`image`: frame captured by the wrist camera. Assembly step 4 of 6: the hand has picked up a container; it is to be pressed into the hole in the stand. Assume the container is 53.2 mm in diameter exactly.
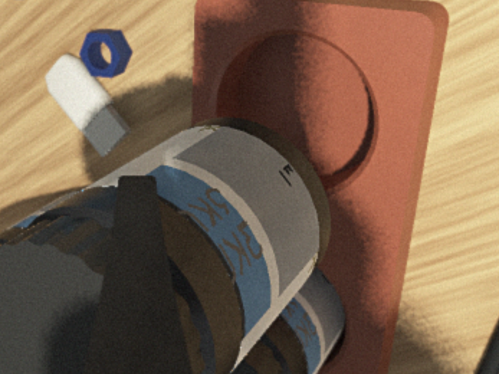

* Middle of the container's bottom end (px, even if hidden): [241, 205]
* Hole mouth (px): [288, 118]
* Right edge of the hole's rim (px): [372, 134]
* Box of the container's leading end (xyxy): [168, 122, 325, 283]
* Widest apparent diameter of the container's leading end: 175 px
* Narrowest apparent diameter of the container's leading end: 141 px
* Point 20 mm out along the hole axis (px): [266, 135]
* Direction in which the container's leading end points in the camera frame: [0.56, -0.35, 0.75]
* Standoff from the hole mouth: 63 mm
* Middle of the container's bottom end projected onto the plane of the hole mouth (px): [317, 138]

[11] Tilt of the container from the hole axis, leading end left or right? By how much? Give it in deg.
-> Right, 1.4°

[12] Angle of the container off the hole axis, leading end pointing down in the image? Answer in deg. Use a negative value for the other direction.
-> -0.7

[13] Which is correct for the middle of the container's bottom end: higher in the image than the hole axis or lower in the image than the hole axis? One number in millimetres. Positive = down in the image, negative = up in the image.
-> 5

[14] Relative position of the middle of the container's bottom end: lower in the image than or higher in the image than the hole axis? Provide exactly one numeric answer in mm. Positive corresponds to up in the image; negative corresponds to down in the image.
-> -5
